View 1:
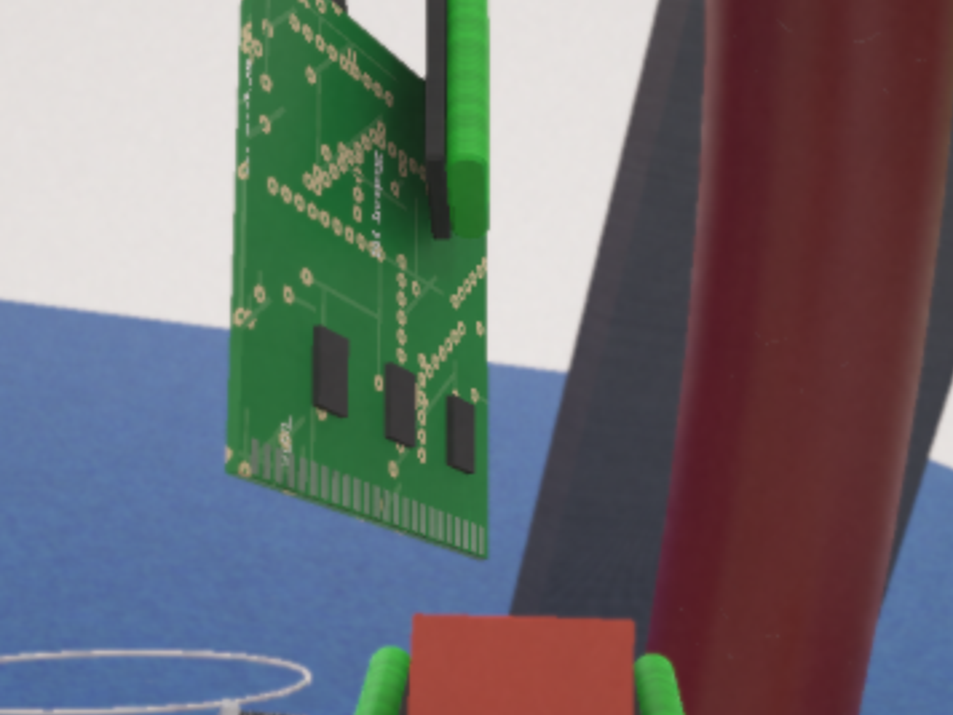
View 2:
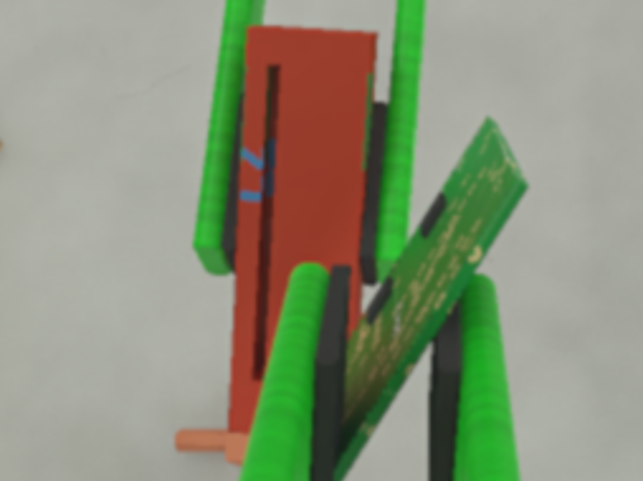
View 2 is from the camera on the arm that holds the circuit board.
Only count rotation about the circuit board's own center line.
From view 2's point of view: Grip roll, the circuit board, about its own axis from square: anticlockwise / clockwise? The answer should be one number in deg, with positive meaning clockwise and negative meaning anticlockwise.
+27.9
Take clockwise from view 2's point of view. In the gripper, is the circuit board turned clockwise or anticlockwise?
clockwise
